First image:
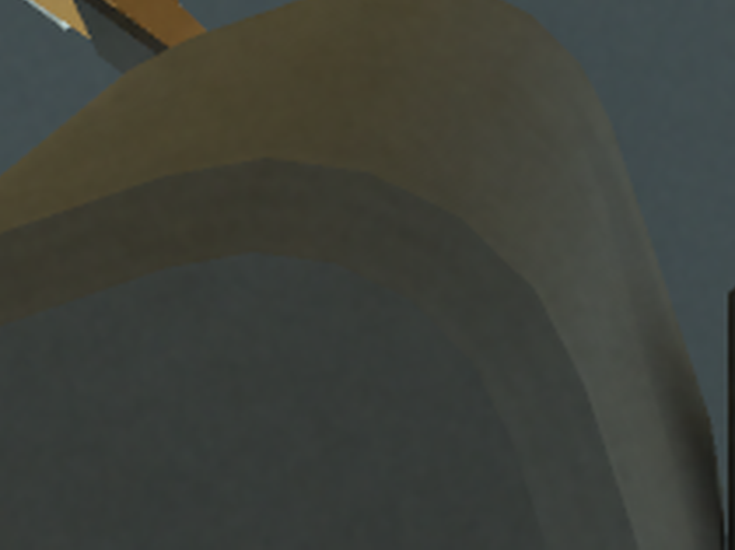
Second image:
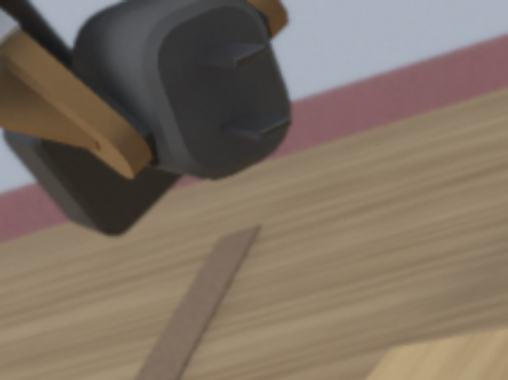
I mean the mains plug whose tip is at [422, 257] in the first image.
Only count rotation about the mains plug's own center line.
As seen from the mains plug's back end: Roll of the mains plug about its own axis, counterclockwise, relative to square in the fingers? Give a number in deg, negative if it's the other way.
+19
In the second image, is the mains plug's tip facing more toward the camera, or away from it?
Toward
